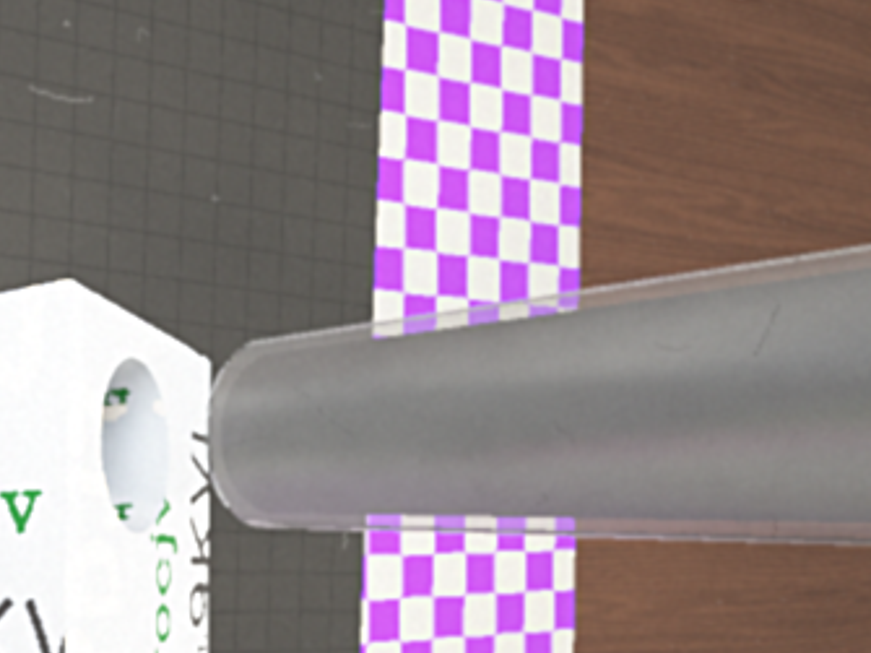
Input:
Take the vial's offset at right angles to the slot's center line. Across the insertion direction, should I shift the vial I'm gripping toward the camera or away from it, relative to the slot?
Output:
I should shift it away from the camera.

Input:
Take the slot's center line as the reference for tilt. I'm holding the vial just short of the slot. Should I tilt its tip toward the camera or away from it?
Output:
Toward the camera.

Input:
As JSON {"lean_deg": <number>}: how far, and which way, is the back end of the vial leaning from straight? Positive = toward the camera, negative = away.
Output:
{"lean_deg": 17}
